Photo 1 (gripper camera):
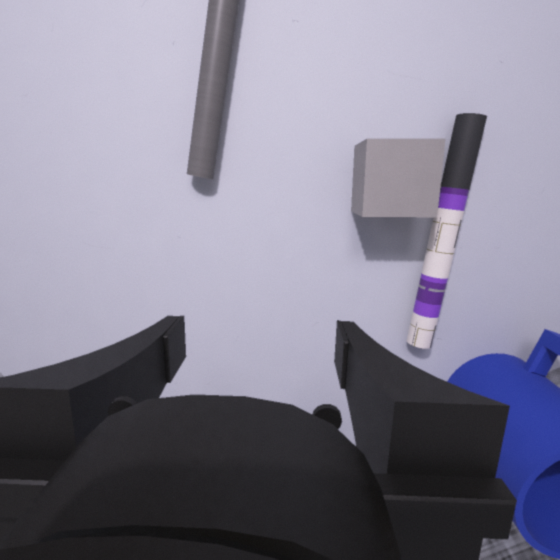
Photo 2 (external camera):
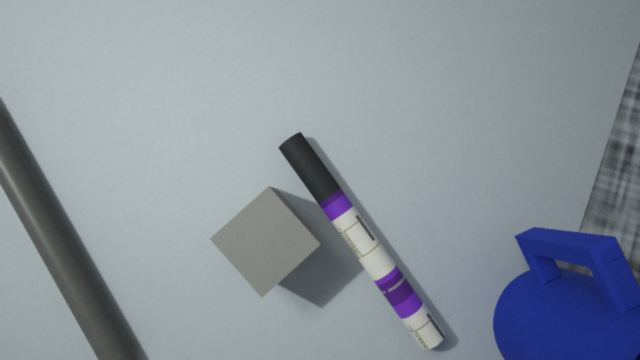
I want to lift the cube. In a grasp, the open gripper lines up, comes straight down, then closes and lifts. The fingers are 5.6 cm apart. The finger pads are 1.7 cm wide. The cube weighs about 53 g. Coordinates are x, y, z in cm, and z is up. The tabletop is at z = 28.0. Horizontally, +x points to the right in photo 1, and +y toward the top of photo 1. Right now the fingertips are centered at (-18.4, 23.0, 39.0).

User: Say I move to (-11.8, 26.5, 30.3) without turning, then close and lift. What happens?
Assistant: It's held firmly, and lifts cleanly.
